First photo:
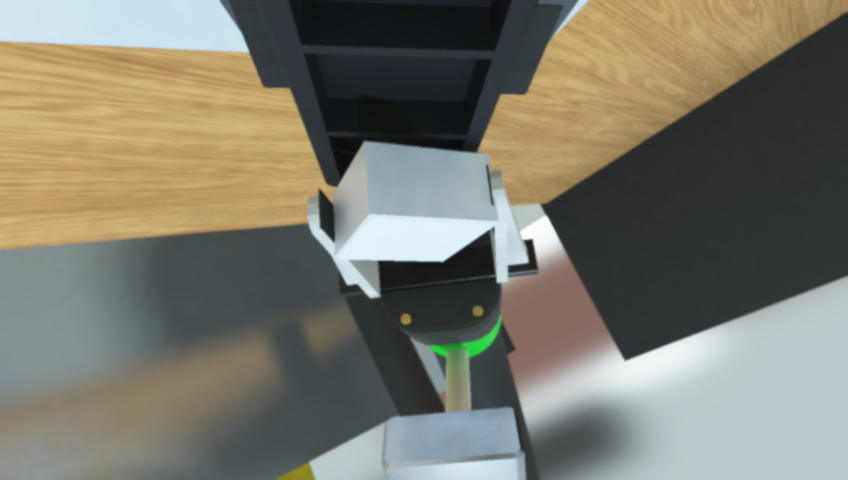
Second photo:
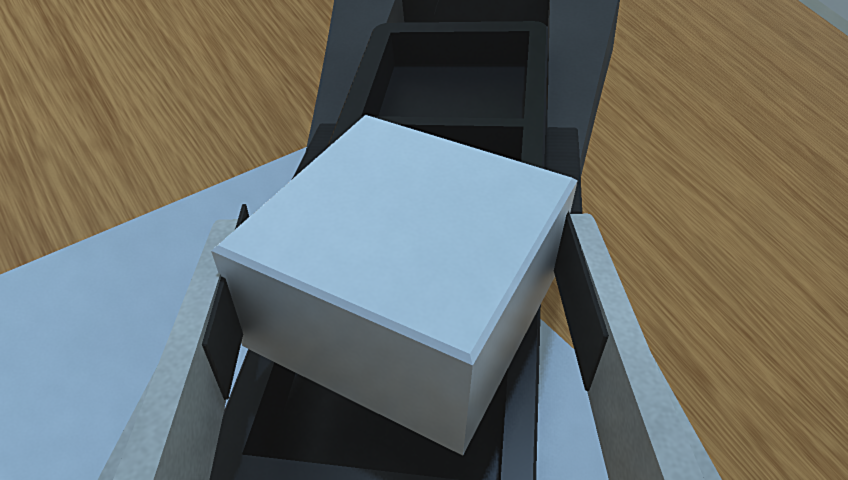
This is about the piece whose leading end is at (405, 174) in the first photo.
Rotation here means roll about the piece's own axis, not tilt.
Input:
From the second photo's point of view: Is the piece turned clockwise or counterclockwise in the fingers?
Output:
Clockwise
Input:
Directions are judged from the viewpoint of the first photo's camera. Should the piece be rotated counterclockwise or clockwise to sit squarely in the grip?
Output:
Counterclockwise
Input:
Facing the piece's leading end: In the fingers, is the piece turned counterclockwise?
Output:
Yes
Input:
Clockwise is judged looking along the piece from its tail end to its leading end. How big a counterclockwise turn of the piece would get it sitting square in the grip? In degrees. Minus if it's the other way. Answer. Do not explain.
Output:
+30
